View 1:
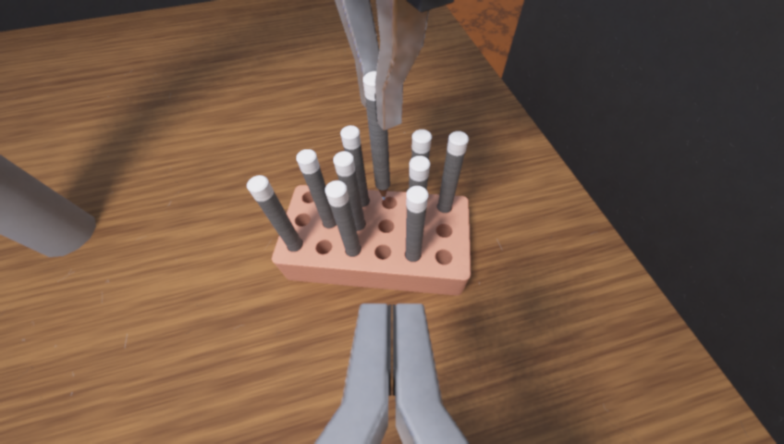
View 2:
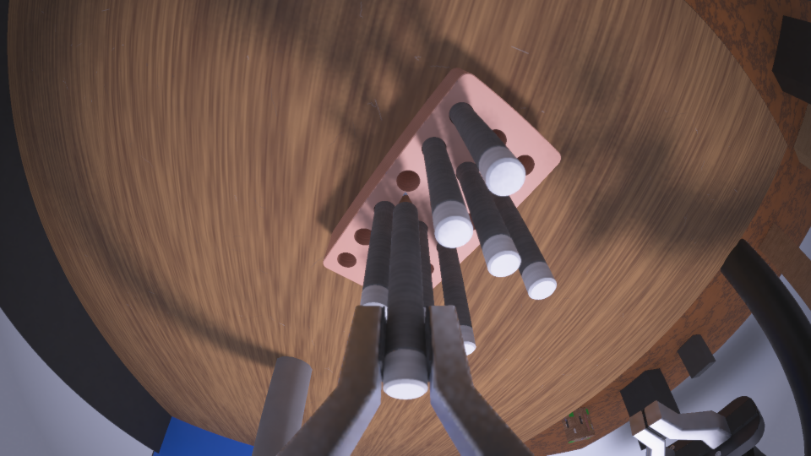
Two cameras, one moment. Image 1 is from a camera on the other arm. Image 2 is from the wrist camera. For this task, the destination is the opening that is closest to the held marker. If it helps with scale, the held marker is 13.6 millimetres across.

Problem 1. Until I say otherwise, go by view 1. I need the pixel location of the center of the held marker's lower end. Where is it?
(383, 199)
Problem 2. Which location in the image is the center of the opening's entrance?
(389, 202)
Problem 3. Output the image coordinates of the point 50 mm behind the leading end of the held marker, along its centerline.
(381, 162)
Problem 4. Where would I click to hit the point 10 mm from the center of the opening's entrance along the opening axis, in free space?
(389, 196)
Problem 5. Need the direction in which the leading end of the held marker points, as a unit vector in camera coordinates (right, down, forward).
[0.03, 0.53, 0.85]
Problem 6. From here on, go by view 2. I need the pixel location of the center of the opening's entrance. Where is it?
(408, 181)
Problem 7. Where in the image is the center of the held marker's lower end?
(405, 193)
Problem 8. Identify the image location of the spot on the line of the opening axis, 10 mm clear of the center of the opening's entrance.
(408, 188)
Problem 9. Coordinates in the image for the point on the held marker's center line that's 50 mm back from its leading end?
(405, 243)
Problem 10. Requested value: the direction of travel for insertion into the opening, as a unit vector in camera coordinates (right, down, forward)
[0.00, -0.56, 0.83]
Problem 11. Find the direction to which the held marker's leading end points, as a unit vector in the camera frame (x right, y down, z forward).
[0.00, -0.56, 0.83]
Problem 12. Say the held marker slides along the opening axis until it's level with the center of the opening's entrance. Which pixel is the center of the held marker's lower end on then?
(405, 187)
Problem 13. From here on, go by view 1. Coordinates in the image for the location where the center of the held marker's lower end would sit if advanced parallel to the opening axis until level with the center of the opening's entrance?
(384, 203)
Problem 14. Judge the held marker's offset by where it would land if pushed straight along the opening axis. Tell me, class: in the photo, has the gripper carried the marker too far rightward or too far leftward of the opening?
It has carried it too far leftward.
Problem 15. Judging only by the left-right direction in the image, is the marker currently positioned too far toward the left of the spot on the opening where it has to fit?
Yes
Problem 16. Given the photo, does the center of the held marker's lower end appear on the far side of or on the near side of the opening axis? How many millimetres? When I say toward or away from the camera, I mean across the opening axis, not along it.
0 mm
